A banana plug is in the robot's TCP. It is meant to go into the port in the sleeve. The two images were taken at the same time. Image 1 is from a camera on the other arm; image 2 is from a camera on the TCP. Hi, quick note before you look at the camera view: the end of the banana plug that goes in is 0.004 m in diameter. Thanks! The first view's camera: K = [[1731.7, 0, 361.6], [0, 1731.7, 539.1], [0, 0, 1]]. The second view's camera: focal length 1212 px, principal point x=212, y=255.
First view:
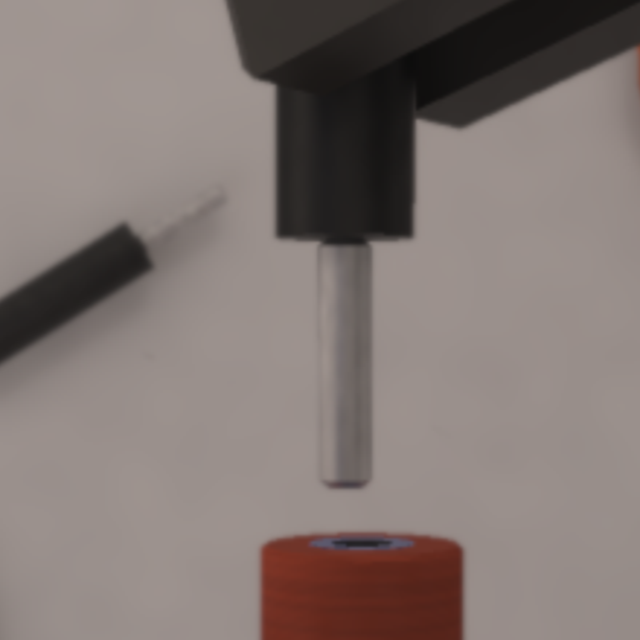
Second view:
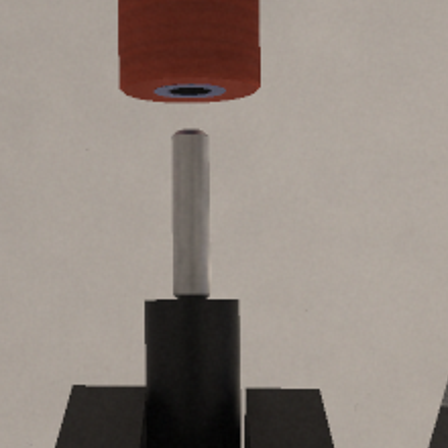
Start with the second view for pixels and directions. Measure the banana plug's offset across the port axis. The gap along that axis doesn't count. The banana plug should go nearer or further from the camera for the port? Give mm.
Nearer, 1.5 mm.
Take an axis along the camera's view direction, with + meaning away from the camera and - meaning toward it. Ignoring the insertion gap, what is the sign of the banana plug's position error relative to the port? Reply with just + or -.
+
